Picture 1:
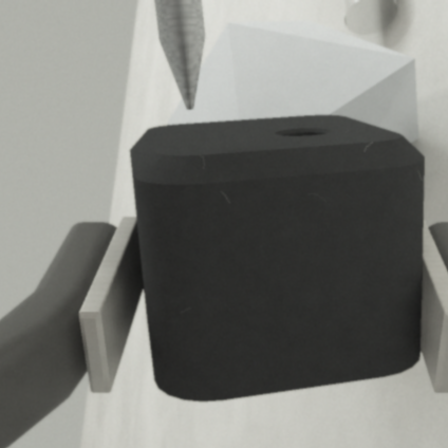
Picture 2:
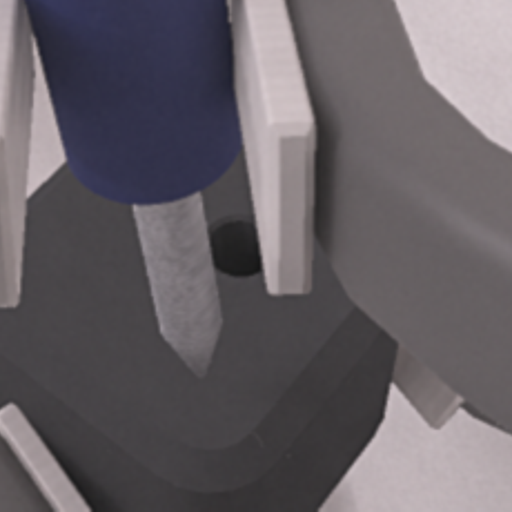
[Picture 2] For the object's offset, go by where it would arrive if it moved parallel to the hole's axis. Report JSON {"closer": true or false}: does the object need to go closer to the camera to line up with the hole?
{"closer": false}

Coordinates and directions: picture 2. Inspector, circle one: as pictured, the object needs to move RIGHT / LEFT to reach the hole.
Right

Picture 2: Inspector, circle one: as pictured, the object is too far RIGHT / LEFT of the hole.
Left

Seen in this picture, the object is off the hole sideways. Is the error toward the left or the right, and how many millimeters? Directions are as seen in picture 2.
Toward the left, 3 mm

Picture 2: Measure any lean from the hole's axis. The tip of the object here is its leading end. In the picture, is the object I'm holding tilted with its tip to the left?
No

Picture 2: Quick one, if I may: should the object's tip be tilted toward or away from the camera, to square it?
Away

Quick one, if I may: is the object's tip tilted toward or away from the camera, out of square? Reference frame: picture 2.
Toward

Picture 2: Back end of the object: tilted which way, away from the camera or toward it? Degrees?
Away from the camera, 3°
